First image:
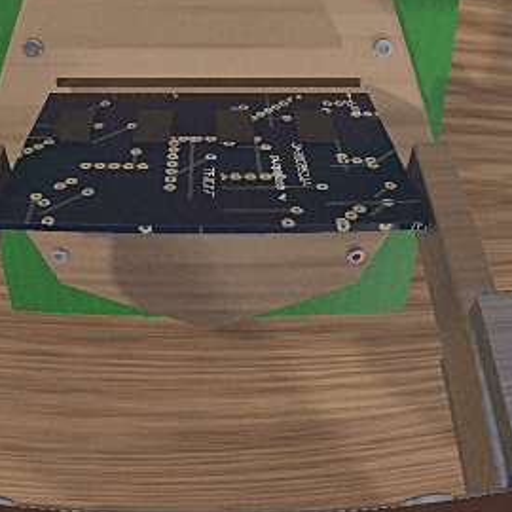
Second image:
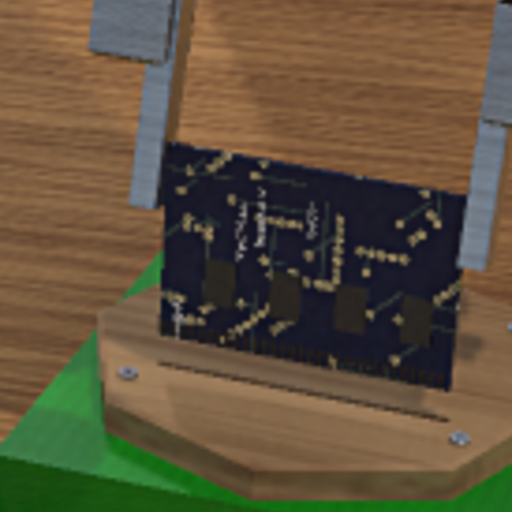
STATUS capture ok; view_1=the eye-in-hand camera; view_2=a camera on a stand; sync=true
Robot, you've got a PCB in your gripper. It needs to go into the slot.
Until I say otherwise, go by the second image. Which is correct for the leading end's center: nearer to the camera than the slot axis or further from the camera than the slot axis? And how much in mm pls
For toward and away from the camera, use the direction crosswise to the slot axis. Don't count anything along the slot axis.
0.2 mm nearer
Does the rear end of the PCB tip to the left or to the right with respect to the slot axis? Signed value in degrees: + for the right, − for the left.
0.0
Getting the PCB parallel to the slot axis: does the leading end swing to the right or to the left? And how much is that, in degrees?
0.0°
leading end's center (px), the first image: [208, 95]
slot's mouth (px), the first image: [208, 82]
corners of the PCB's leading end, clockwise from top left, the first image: [55, 92], [362, 92], [361, 99], [56, 99]
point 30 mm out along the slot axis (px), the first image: [208, 156]
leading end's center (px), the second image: [303, 362]
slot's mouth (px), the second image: [301, 391]
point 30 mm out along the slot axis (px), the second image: [311, 262]
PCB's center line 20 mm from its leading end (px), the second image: [309, 276]
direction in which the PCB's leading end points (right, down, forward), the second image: [-0.07, 0.88, 0.47]
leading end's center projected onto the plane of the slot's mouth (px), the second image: [301, 391]
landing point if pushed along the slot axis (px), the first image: [208, 81]
